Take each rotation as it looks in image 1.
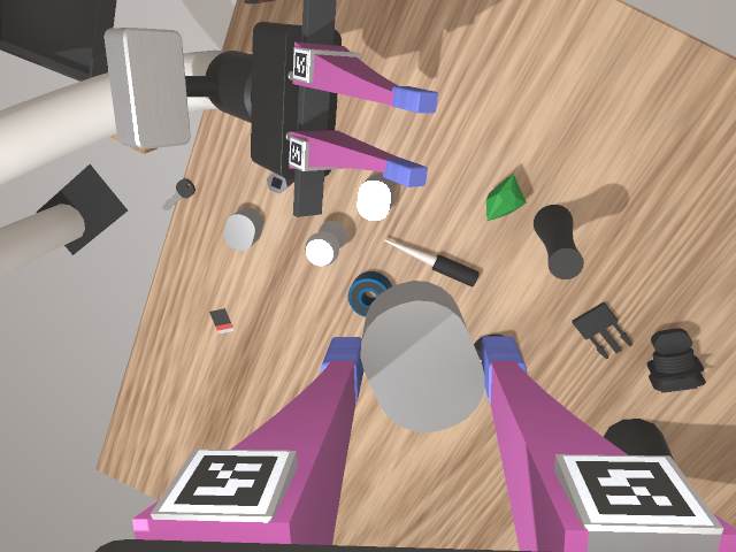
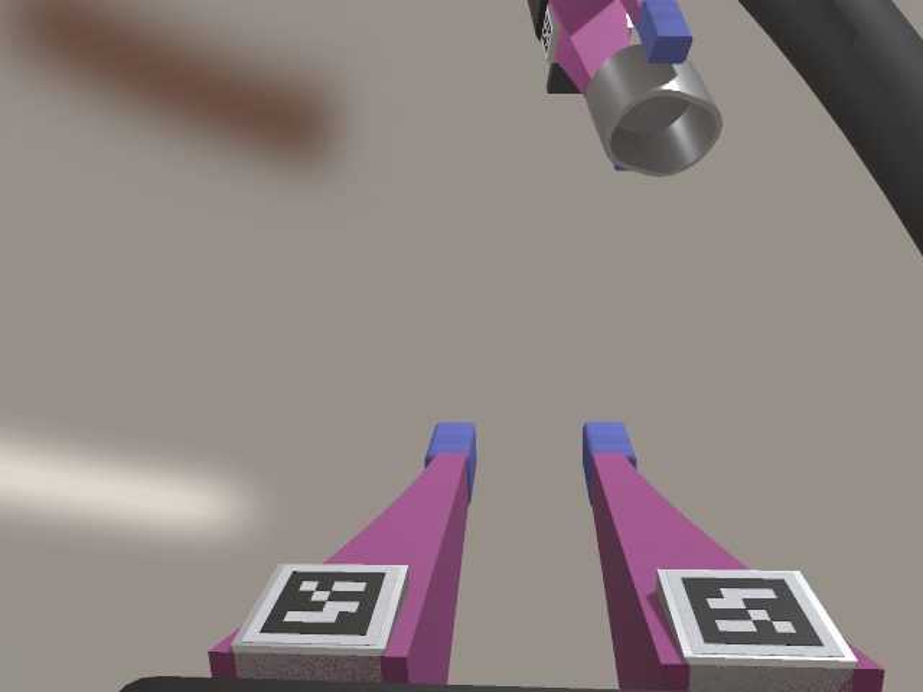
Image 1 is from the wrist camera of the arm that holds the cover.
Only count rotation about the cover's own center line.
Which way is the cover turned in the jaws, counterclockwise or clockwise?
counterclockwise

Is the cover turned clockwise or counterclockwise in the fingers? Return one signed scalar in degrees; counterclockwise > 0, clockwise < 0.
21
